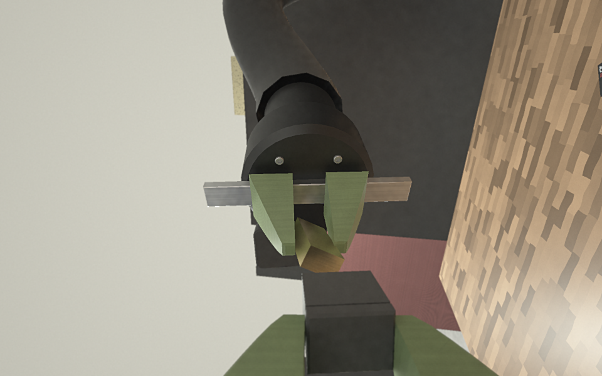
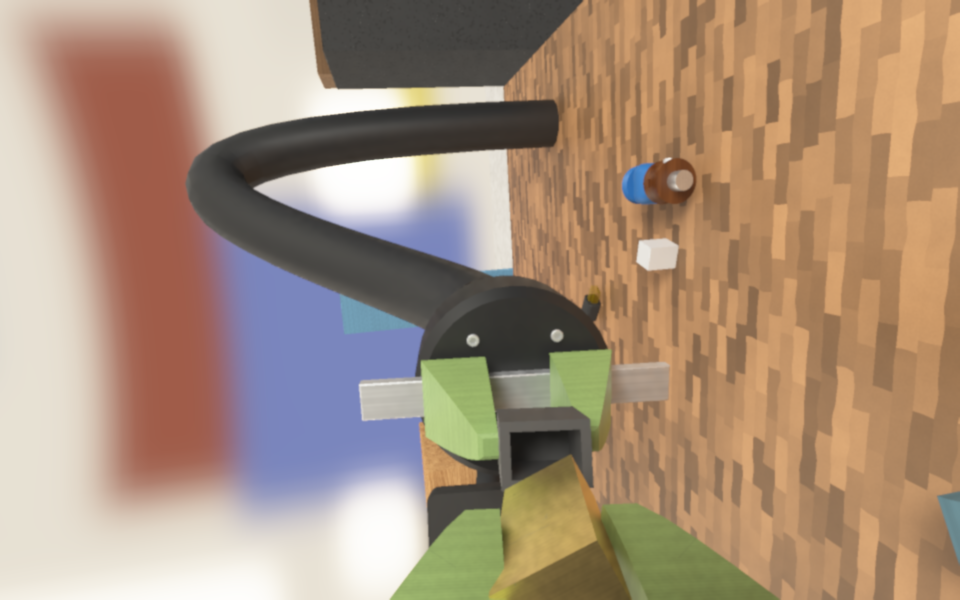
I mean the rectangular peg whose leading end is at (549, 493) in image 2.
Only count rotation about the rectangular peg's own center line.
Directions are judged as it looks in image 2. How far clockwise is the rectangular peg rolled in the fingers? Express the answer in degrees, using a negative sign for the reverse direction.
-27
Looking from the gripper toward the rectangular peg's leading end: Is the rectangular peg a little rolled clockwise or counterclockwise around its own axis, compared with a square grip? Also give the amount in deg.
27° counterclockwise
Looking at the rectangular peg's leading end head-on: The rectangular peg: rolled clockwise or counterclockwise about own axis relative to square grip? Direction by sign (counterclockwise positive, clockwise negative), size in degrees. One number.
-27
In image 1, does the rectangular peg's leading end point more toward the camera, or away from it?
toward
